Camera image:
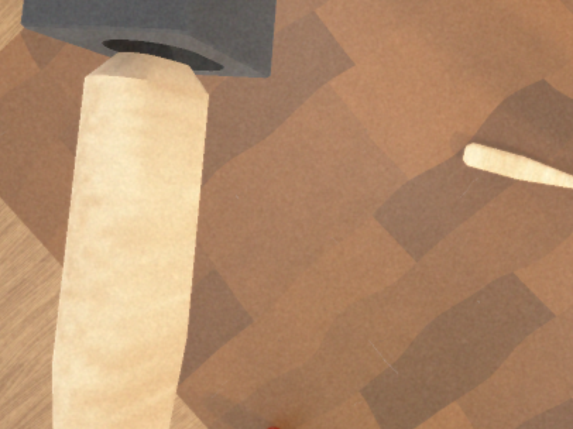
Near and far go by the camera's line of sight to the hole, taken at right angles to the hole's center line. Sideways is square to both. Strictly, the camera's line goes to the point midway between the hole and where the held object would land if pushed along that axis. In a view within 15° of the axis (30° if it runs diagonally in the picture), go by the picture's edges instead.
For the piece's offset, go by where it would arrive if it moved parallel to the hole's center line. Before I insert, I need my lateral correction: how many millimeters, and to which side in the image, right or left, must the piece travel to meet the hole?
1.7 mm, right
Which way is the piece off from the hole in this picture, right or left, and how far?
Left, 1.7 mm
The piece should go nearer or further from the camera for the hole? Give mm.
Further, 2.8 mm.
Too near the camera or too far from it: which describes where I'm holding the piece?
Too near the camera.
